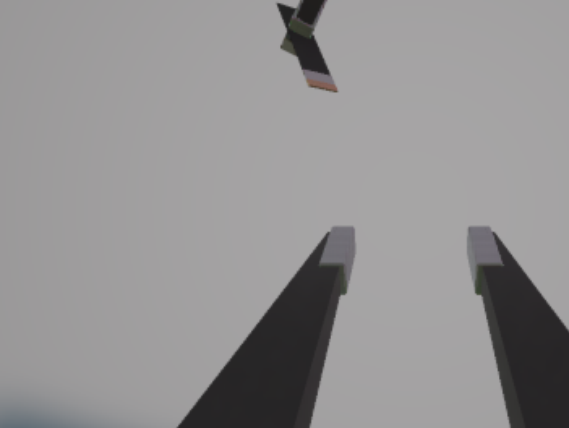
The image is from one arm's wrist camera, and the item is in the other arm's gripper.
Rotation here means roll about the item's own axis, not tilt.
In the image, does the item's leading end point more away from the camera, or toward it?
toward
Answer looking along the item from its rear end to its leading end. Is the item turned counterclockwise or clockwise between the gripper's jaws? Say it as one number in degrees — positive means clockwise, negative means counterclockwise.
-9
